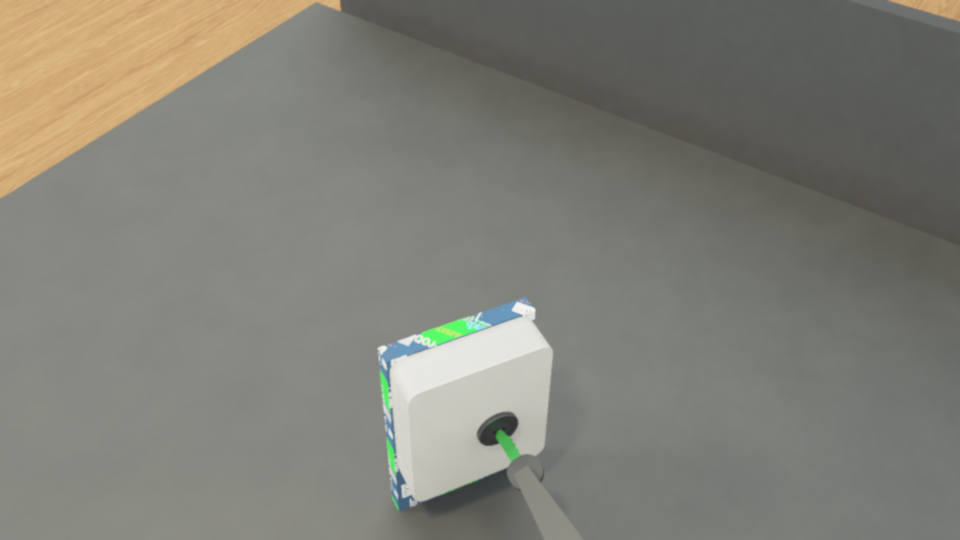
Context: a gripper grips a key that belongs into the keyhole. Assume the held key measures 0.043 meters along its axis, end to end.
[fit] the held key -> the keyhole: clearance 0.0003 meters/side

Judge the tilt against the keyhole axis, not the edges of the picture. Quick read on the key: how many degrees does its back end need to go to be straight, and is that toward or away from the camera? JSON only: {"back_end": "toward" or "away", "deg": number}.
{"back_end": "toward", "deg": 5}

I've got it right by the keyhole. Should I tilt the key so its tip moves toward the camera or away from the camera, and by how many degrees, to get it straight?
Tip away from the camera, 5°
